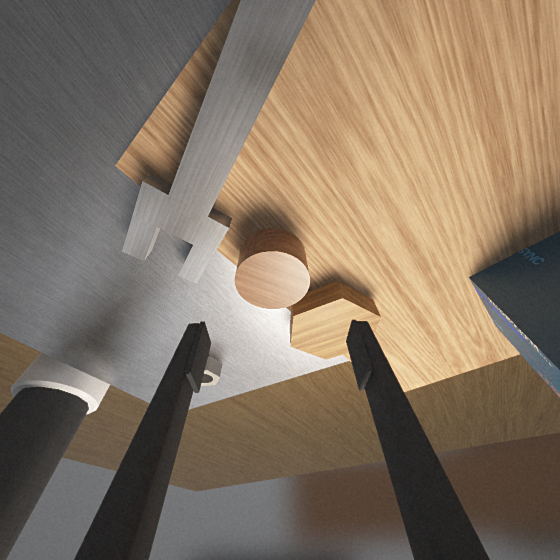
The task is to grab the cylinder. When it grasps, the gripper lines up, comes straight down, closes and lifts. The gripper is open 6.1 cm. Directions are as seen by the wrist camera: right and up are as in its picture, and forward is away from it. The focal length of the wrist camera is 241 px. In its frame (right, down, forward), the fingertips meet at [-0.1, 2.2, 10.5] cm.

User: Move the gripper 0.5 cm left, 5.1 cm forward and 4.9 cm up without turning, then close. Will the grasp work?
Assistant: No

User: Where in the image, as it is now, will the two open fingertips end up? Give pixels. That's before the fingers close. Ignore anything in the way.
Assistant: [224, 238] and [318, 237]

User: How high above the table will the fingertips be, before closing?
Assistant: 1.7 cm

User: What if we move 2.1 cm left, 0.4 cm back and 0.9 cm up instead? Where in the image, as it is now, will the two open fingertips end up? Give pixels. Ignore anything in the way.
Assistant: [156, 312] and [302, 310]

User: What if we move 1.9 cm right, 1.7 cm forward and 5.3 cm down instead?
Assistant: [256, 429] and [376, 427]
